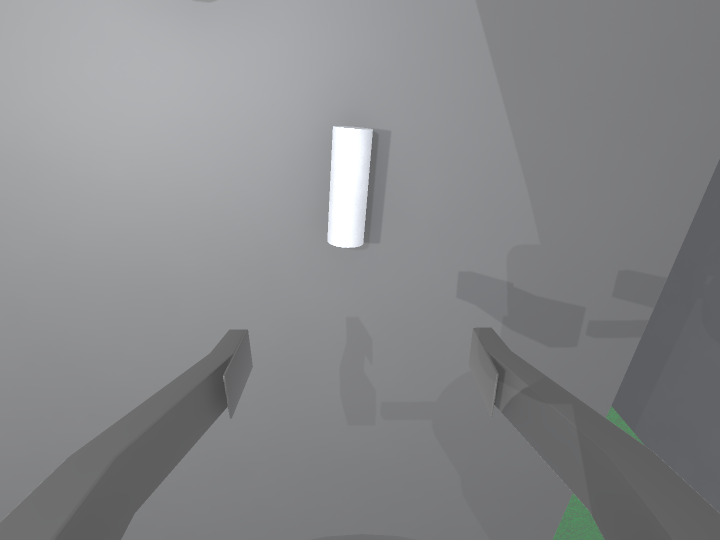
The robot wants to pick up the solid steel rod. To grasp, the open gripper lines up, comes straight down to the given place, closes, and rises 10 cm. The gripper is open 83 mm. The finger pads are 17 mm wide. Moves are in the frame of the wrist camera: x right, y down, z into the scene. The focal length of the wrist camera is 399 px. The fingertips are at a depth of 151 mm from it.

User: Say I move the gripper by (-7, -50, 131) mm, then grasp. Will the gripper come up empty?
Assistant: No.
